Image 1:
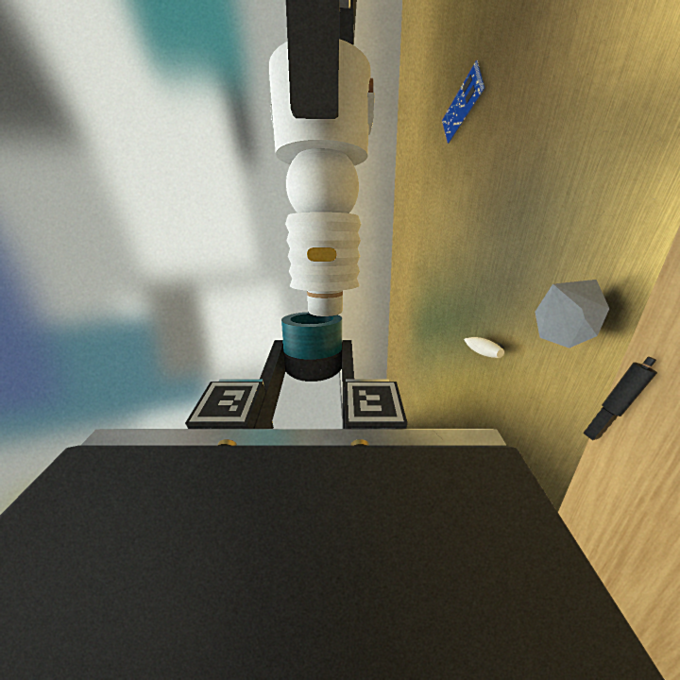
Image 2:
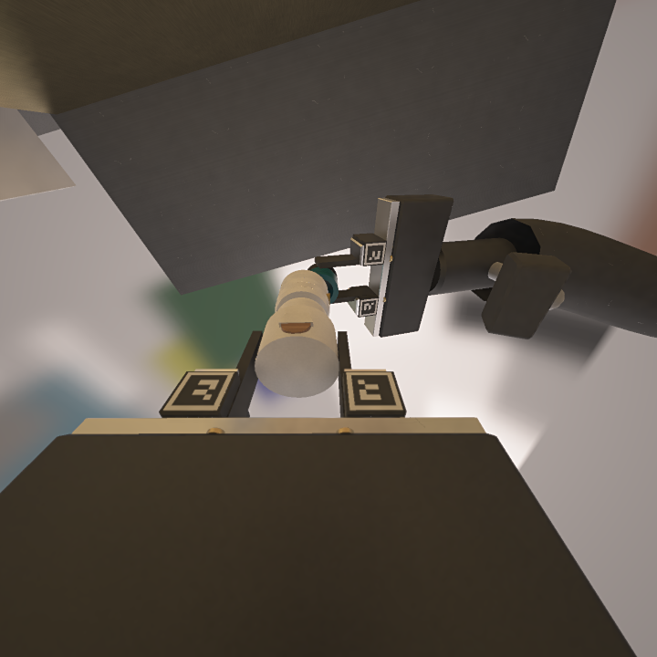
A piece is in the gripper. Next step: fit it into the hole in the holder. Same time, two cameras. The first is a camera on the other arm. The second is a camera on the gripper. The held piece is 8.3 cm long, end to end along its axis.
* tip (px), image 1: (325, 311)
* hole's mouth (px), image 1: (312, 318)
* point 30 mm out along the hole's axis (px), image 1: (309, 242)
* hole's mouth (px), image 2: (320, 291)
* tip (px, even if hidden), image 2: (304, 284)
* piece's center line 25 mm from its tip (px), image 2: (303, 301)
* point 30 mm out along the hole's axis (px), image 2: (319, 312)
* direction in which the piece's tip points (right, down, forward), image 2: [-0.05, -0.57, 0.82]
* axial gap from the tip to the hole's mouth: 0 mm
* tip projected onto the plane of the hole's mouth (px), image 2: (304, 284)
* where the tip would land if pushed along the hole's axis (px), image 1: (325, 312)
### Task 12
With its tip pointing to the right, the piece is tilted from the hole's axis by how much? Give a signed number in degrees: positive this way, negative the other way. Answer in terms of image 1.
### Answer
0
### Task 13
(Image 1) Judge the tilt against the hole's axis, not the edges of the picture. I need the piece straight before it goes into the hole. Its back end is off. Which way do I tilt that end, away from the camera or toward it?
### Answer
Away from the camera.
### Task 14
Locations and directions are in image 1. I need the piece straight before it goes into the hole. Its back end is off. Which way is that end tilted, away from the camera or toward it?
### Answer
Toward the camera.
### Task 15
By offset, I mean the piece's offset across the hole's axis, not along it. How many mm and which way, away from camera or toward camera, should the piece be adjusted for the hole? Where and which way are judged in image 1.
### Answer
10 mm toward the camera.
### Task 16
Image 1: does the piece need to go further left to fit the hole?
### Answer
yes
